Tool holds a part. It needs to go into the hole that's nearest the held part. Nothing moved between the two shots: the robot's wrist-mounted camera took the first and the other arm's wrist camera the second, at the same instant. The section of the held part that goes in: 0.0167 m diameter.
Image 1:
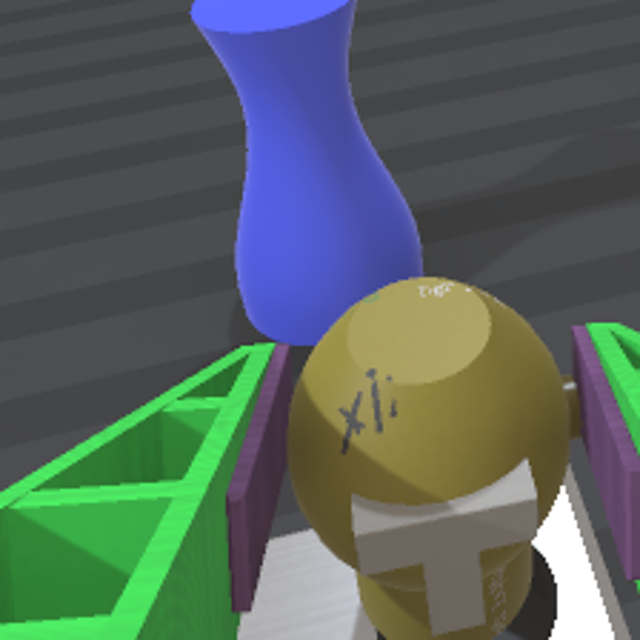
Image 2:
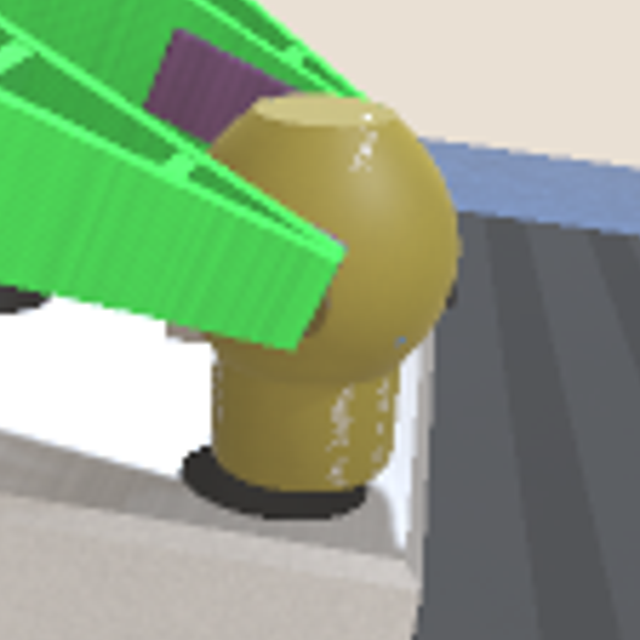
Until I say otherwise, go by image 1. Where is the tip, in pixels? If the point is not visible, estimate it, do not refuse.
(445, 571)
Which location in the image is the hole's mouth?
(466, 603)
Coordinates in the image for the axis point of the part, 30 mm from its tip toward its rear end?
(420, 339)
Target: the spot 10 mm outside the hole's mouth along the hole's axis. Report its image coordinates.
(454, 528)
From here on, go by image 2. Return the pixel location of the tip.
(300, 453)
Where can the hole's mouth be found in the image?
(273, 478)
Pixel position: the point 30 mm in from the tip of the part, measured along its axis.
(323, 125)
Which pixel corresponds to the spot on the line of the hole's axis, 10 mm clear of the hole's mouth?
(287, 376)
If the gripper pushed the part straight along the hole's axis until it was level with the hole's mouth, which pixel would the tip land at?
(297, 476)
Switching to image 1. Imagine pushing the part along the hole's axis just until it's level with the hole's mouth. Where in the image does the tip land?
(448, 587)
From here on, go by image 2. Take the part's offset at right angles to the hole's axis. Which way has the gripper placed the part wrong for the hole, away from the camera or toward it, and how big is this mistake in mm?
Away from the camera, 1.3 mm.
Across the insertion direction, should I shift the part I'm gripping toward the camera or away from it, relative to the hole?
I should shift it toward the camera.
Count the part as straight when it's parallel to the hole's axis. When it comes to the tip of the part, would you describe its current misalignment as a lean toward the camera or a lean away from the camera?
Away
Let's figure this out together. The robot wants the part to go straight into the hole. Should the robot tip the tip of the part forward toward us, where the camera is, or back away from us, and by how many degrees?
Forward toward us, 2 degrees.
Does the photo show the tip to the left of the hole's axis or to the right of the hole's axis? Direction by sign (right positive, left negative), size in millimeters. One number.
2.1
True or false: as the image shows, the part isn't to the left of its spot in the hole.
True
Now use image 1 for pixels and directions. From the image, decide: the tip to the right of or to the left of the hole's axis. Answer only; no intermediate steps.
left
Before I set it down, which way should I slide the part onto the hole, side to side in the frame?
Right
